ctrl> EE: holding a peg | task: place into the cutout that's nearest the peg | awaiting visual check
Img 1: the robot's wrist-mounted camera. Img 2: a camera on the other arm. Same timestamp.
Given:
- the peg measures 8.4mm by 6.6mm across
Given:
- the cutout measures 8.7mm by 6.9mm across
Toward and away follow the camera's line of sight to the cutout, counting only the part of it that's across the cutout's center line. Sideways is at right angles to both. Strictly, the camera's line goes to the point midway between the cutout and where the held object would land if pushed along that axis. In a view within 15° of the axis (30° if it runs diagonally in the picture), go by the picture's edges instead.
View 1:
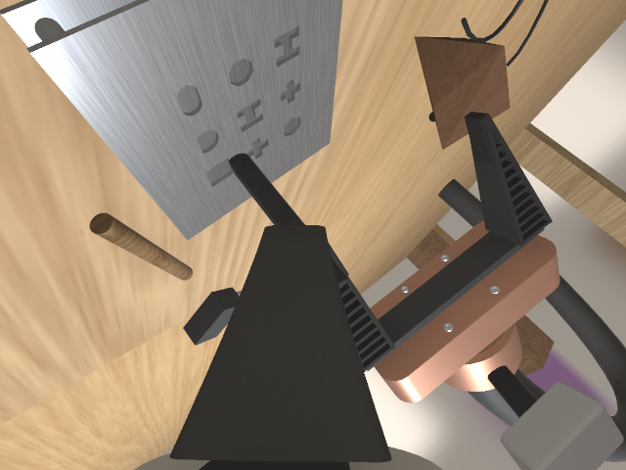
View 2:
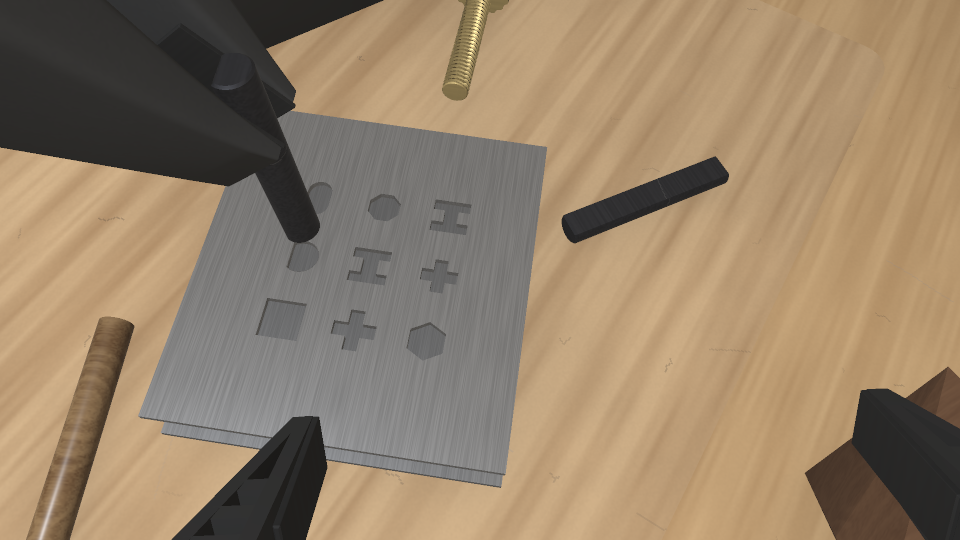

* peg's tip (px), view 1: (237, 162)
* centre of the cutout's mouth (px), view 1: (207, 142)
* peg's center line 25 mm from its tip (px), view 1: (282, 220)
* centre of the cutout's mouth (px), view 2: (300, 255)
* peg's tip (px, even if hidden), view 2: (302, 228)
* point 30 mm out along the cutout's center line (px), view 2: (274, 186)
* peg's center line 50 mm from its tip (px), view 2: (229, 70)
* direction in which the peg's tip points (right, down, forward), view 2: [0.02, 0.48, 0.88]
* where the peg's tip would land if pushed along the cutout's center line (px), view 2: (311, 255)
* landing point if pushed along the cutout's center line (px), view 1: (213, 137)
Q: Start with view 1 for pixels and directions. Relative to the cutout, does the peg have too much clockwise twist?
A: No.
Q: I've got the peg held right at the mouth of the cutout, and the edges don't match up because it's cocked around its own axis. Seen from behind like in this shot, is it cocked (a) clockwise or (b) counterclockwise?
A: b
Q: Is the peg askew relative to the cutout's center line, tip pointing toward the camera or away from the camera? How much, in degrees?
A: away, 1°
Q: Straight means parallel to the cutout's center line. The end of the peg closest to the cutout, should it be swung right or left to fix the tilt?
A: It should be swung left.
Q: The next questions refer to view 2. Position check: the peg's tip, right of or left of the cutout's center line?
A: right
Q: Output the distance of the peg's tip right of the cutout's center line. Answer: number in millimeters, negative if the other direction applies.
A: 2
